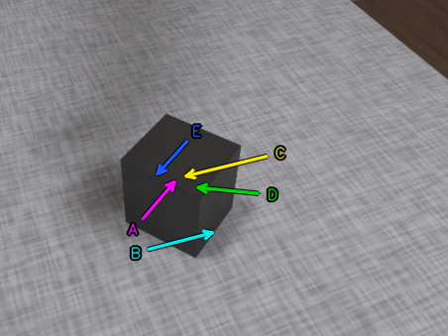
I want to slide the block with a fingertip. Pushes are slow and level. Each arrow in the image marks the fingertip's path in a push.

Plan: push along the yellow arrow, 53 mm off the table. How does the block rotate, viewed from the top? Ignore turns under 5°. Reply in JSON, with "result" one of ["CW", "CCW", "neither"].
{"result": "CW"}
